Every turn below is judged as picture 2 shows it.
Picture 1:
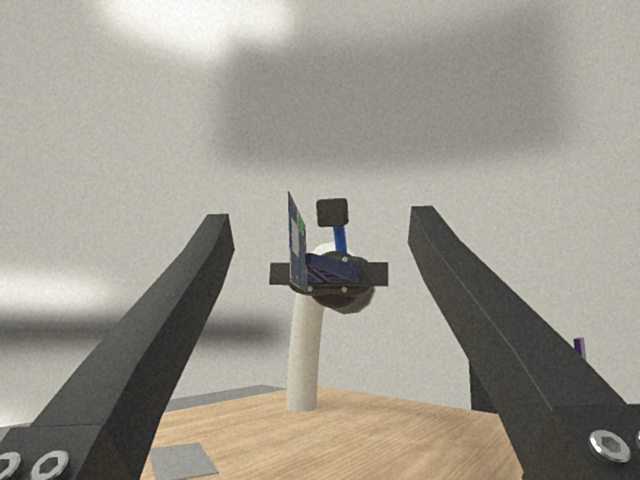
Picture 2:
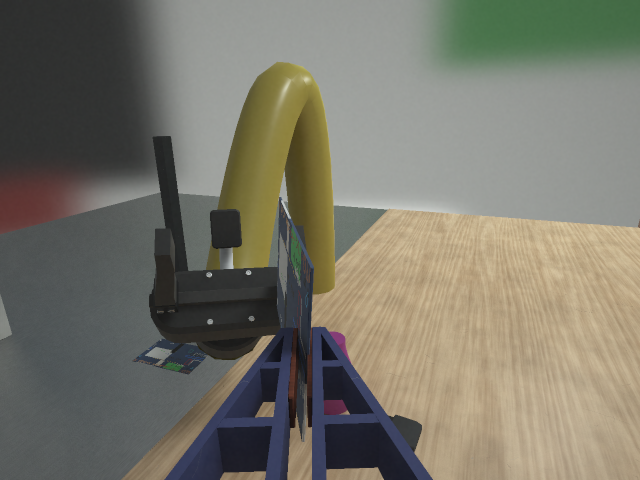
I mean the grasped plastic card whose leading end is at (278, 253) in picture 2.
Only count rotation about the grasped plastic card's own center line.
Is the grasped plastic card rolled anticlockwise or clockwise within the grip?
Clockwise

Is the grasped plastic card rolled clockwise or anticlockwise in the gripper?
Clockwise
